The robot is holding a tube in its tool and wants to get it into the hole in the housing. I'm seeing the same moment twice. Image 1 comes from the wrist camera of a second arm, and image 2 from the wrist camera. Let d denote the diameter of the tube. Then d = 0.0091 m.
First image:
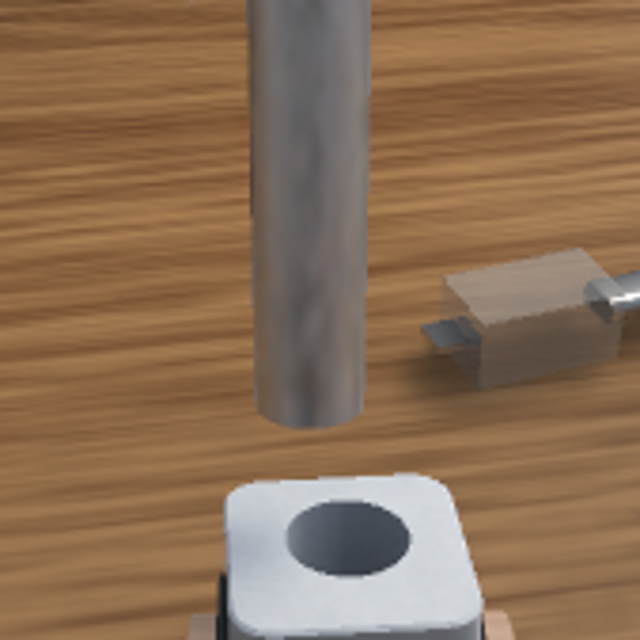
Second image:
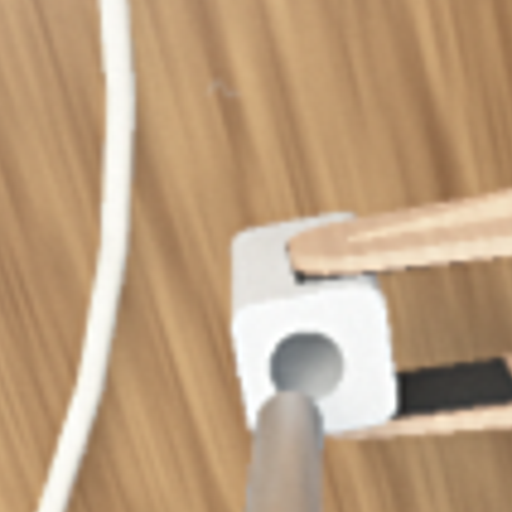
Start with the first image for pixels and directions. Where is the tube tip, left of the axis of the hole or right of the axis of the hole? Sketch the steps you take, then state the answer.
Tip at (309, 402), hole at (347, 537)
Gap along the axis ≈ 11.5 mm
Pushed straight in, it lands at (310, 515)
Its miss has a component of 37.4 px left
Scale that way ≈ 11.65 px/mm
Offset = 37.4 / 11.65 = 3.2 mm
Answer: Left
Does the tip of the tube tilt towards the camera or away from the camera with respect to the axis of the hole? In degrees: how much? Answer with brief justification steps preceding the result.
If it were straight, the tube would be seen about 59° from end-on
It's seen about 62° from end-on
Its tail end leans 62 - 59 = 3° away from the camera, so its tip points towards the camera
Answer: 3° towards
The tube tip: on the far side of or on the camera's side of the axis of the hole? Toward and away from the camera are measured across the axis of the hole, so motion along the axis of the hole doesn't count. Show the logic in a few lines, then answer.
The first image: tip at (309, 402), hole at (347, 537)
The second image: tip at (288, 422), hole at (306, 366)
Let g be the gap along the axis, d the offset away from the first image's camera, and s the offset to the right in the first image
s ≈ -3.2 mm
In the first image it looks 10.9 mm out along the axis: 0.8 g + 0.6 d + 0.01 s = 10.9
In the second image it looks -3.2 mm across the axis (right is positive): -1.0 d + 0.07 s = -3.2
Solving: g = 11.4 mm, d = 3.0 mm
Answer: Far side
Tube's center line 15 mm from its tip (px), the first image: (309, 231)
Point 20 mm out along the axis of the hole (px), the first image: (349, 328)
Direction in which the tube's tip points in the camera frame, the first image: [0.02, 0.90, 0.43]
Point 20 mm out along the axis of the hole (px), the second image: (313, 422)
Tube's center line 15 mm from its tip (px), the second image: (285, 468)
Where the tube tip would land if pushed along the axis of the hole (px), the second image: (285, 390)
